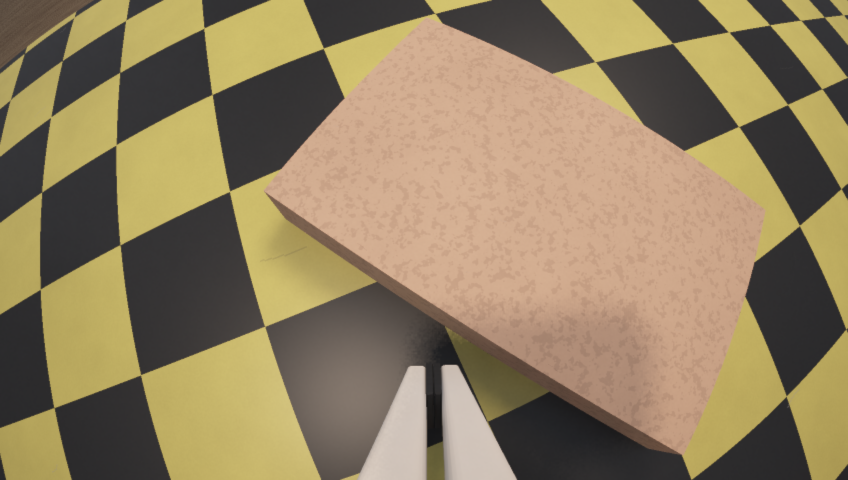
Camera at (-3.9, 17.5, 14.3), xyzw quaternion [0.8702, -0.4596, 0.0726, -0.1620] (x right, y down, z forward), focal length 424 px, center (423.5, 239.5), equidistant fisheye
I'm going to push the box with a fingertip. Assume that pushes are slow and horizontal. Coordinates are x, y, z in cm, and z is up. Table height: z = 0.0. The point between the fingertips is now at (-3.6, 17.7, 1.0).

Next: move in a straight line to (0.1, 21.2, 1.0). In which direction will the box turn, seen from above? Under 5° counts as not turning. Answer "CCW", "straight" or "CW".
CW
